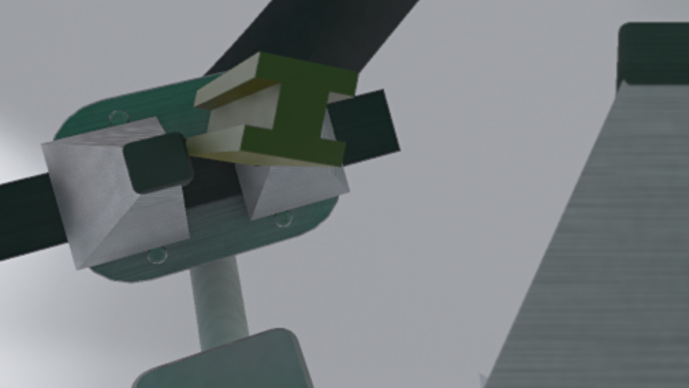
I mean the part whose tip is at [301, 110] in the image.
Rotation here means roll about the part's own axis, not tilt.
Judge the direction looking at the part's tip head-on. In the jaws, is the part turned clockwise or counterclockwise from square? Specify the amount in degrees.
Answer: clockwise, 26 deg

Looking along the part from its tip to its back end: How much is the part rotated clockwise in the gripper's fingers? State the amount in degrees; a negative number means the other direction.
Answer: 26

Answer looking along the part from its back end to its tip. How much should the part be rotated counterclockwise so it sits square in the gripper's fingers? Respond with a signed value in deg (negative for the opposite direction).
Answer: -26
